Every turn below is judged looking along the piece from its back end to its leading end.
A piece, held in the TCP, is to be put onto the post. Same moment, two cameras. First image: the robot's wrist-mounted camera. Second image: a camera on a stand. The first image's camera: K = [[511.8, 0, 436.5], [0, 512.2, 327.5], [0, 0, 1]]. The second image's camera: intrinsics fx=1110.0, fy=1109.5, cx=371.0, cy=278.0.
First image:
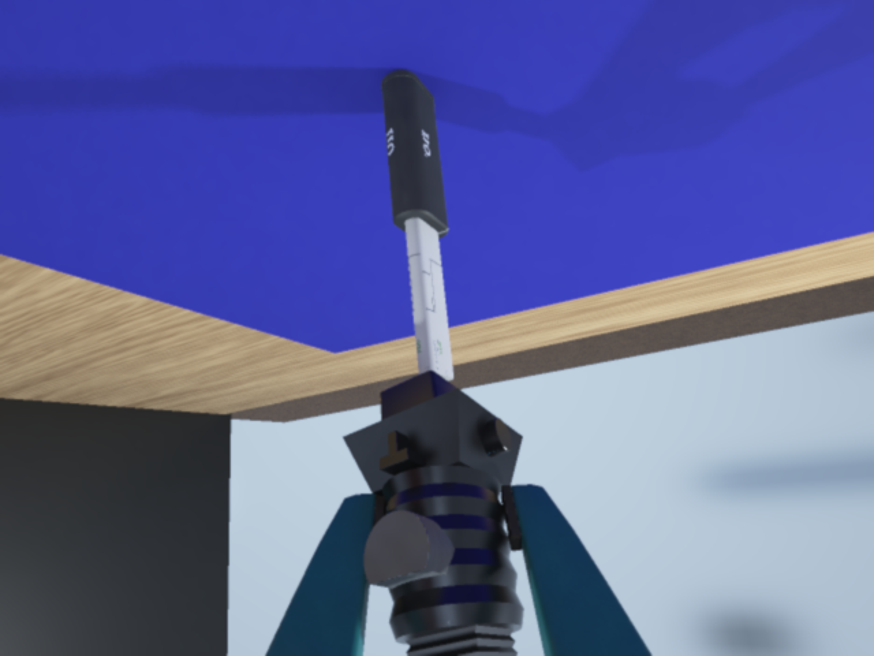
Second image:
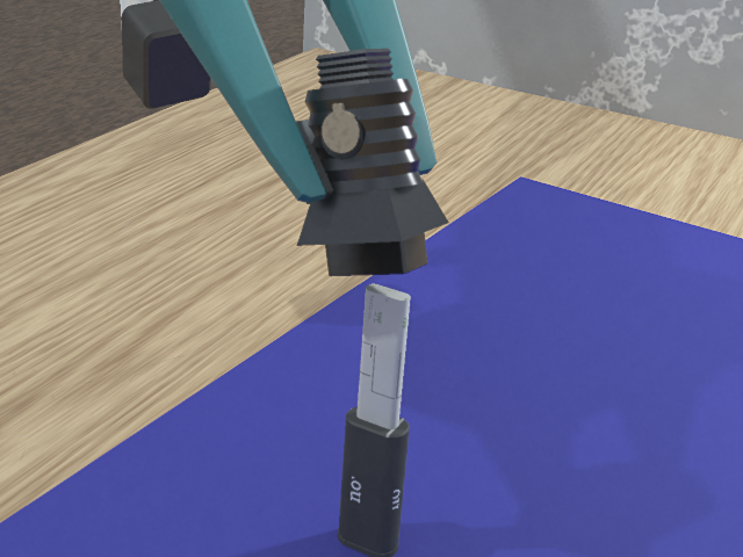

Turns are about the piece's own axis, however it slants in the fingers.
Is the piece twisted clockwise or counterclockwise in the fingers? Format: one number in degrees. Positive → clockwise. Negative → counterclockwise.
-31

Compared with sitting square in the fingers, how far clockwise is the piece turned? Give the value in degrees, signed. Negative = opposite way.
-31
